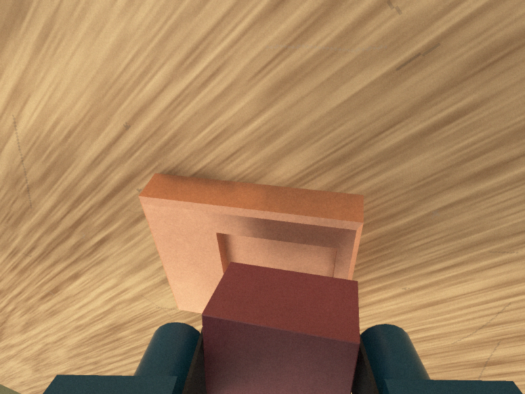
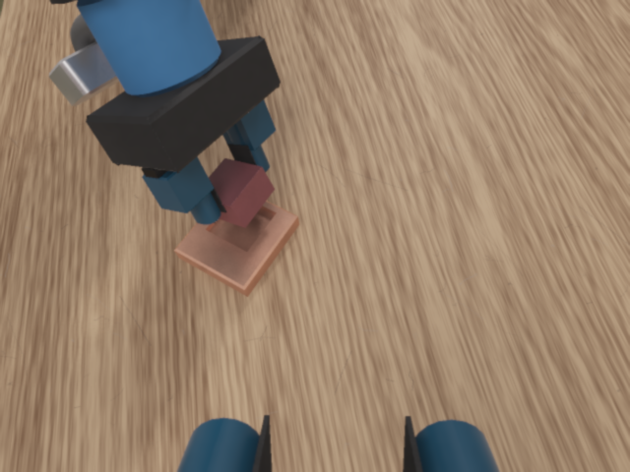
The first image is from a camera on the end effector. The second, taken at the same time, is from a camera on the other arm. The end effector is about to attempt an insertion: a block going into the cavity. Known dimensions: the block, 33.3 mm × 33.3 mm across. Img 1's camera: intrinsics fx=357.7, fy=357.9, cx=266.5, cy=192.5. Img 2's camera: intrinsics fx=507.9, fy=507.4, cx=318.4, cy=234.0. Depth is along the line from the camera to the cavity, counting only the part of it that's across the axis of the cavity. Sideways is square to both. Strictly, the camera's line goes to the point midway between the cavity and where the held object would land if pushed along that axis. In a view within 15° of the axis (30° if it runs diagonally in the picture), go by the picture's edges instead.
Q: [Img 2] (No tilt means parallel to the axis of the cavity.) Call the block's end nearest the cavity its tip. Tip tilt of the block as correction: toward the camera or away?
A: As correction, the tip should be tilted 14.2° away from the camera.
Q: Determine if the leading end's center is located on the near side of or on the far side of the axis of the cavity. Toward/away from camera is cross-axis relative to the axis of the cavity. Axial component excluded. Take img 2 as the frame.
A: far side
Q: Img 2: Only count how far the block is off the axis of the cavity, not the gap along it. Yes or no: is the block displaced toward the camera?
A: No
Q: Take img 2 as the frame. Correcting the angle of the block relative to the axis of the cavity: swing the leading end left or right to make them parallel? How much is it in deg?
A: left, 11.5°
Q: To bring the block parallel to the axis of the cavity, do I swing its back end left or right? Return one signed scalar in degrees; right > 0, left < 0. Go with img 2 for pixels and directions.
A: 11.5
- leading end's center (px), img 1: [288, 320]
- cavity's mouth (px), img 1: [275, 277]
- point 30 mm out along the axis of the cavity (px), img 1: [253, 376]
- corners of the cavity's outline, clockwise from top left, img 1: [215, 232], [337, 248], [327, 316], [228, 300]
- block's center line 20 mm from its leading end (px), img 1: [275, 382]
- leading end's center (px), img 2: [242, 202]
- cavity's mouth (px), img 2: [241, 221]
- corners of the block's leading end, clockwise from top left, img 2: [239, 179], [275, 189], [245, 228], [209, 216]
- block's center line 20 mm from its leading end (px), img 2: [228, 182]
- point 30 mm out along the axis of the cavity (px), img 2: [231, 195]
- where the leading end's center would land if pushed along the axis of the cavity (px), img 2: [246, 214]
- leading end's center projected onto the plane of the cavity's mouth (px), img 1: [295, 280]
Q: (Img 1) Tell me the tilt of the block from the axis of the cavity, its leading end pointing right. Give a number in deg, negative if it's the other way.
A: 2.5
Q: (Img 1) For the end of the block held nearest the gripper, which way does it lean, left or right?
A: left
